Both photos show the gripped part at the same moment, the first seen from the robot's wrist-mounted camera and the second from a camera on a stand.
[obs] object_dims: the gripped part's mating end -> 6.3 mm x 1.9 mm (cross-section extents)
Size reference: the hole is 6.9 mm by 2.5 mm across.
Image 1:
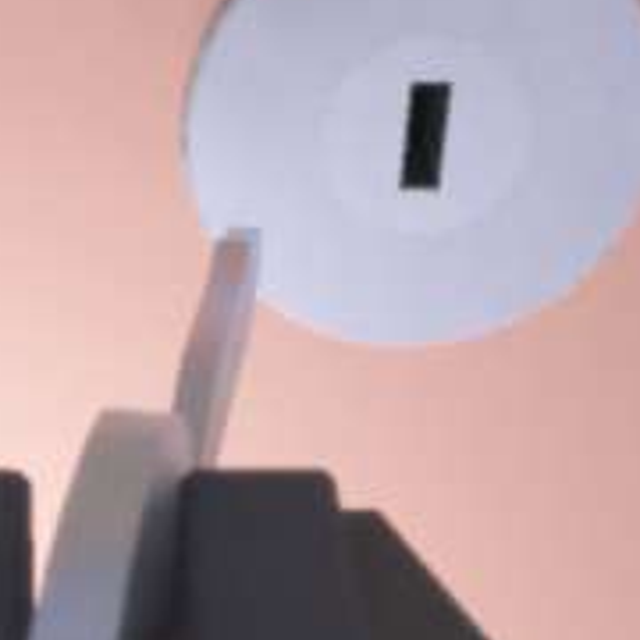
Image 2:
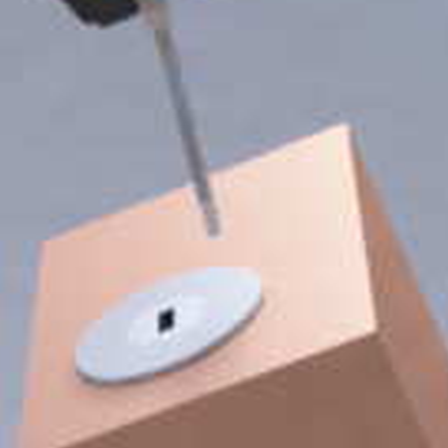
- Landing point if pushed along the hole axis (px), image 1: (237, 180)
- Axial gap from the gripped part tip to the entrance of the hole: 8.4 mm
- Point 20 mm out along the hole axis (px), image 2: (107, 199)

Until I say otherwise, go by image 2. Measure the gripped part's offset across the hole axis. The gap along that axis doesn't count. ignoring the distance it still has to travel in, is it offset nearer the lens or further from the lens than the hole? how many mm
further from the lens, 1.0 mm

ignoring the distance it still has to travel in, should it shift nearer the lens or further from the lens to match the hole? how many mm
nearer the lens, 1.0 mm

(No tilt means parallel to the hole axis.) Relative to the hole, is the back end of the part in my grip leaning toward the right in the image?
Yes

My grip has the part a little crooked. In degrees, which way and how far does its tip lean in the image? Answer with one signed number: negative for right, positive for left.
10°
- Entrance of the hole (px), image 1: (425, 136)
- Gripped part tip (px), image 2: (214, 233)

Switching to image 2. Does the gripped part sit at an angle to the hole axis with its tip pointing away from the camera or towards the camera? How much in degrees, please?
1° away

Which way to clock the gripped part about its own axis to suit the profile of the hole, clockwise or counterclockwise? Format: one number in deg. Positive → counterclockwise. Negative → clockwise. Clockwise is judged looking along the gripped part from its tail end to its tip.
-1
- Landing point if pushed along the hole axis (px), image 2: (238, 283)
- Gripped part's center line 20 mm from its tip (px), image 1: (196, 421)
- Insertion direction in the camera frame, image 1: [0.01, -0.56, 0.83]
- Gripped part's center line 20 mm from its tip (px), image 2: (180, 102)
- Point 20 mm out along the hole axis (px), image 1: (475, 293)
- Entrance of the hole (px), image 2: (166, 320)
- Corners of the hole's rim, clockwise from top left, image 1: (410, 81), (452, 81), (439, 190), (398, 190)
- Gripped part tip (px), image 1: (245, 241)

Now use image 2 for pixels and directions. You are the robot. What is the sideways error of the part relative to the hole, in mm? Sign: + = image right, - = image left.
+11.3 mm
